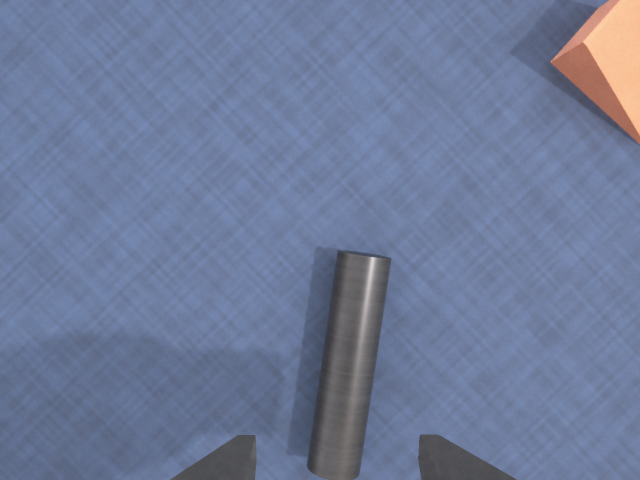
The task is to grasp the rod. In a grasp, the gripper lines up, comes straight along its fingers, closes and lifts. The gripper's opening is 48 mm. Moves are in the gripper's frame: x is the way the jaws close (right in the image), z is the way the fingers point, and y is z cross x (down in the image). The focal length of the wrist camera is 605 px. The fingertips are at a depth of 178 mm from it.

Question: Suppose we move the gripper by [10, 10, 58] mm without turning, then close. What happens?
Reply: It slips out of the fingers as they lift.

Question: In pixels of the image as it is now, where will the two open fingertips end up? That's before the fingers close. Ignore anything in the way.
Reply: [295, 374] and [418, 373]

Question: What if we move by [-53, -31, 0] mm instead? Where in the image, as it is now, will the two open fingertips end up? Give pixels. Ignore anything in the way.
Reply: [63, 352] and [236, 352]

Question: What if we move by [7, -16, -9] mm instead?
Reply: [277, 417] and [452, 416]

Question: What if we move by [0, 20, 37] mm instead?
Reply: [266, 431] and [399, 430]

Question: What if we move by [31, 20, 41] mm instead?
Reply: [351, 422] and [480, 421]

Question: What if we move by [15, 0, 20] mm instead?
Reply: [308, 408] and [454, 407]

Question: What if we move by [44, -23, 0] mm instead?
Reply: [409, 376] and [577, 376]
